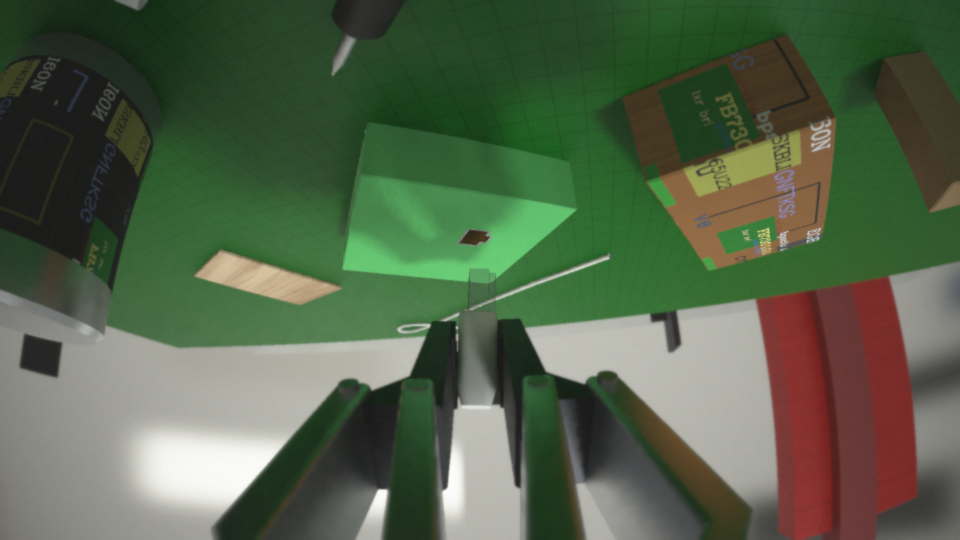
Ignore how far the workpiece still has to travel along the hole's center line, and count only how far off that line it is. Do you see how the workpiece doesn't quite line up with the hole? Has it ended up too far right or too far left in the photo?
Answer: It's ended up too far right.

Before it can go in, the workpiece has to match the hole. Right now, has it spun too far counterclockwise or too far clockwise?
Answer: counterclockwise

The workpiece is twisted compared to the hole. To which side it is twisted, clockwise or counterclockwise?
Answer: Counterclockwise

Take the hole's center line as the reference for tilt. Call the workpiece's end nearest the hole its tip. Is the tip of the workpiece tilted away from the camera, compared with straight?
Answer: Yes

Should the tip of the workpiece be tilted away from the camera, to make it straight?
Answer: No

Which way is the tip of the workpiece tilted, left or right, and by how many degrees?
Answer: Right, 3.0 degrees

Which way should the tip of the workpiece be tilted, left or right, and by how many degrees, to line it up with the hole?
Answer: Left, 3.0 degrees

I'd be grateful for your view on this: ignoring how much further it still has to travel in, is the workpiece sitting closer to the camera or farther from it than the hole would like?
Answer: closer
